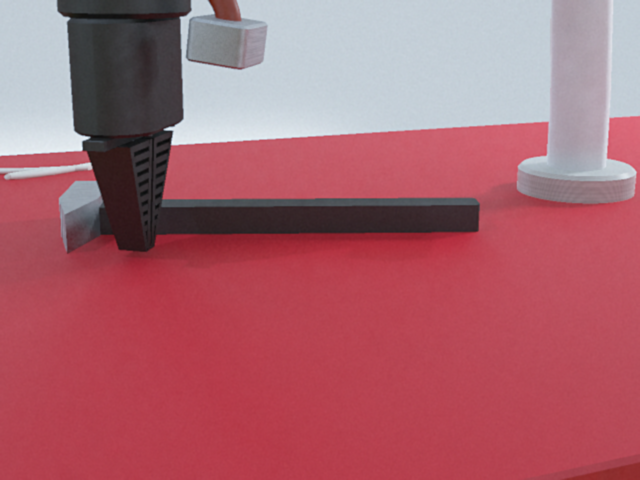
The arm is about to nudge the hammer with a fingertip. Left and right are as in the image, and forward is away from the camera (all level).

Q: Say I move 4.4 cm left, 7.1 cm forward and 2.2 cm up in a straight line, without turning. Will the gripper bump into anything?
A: Yes
